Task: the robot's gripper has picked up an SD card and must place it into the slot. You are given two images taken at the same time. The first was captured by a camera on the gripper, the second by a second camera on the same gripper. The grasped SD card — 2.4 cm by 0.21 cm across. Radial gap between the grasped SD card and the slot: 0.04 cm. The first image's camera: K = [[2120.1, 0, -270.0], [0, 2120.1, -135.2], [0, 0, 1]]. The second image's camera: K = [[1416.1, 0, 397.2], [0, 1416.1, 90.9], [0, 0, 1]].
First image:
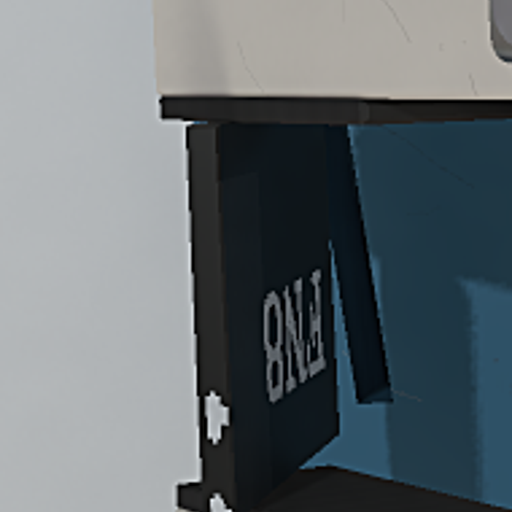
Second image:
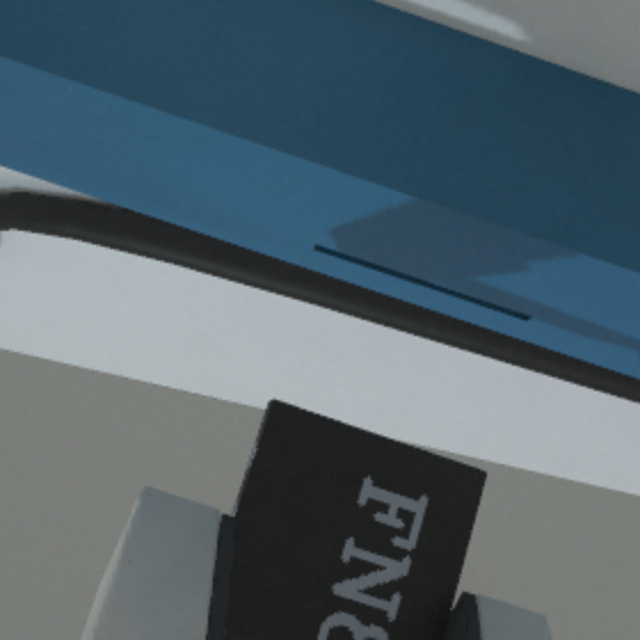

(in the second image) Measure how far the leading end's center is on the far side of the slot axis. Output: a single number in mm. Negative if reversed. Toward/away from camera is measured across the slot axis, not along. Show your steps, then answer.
The second image: leading end at (379, 435), slot at (422, 283)
The first image: leading end at (318, 269), slot at (350, 250)
Let g be the gap along the axis, d the offset away from the second image's camera, and s the offset to the right in the second image
s ≈ 0.1 mm
In the second image it looks 16.2 mm out along the axis: 0.97 g + 0.22 d = 16.2
In the first image it looks 2.8 mm out along the axis: 0.21 g + 0.96 d + 0.2 s = 2.8
Solving: g = 16.9 mm, d = -0.8 mm
So: -0.8
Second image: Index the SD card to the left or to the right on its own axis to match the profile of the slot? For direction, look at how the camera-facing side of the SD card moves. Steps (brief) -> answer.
Across its leading end, its midline runs from (270, 398) to (484, 471)
Matched to the slot, that would run from (269, 399) to (488, 471)
So it's rolled about 6° to the right
So: Left
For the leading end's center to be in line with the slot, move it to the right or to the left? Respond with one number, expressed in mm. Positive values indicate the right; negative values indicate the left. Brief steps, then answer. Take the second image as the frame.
Leading end at (379, 435), slot at (422, 283)
Gap along the axis ≈ 16.9 mm
Pushed straight in, it lands at (424, 281)
Its miss has a component of 1.2 px to the right
Scale that way ≈ 9.31 px/mm
Offset = 1.2 / 9.31 = 0.1 mm
So: -0.1
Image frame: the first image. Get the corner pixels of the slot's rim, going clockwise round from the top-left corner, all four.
(308, 101), (343, 97), (393, 402), (357, 404)
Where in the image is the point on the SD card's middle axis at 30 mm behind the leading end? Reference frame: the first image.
(218, 317)
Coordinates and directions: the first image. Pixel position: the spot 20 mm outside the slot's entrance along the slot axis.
(297, 274)
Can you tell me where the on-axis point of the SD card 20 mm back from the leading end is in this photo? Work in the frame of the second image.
(320, 634)
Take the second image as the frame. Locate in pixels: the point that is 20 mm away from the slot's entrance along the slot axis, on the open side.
(369, 466)
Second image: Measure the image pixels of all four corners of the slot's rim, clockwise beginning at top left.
(315, 244), (533, 317), (526, 321), (312, 249)
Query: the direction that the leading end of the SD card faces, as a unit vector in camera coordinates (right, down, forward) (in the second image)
[0.28, -0.90, 0.34]
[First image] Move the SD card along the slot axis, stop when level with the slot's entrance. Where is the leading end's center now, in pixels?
(360, 249)
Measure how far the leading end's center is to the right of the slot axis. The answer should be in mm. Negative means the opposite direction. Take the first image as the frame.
+0.9
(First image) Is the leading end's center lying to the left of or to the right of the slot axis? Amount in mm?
Right, 0.9 mm
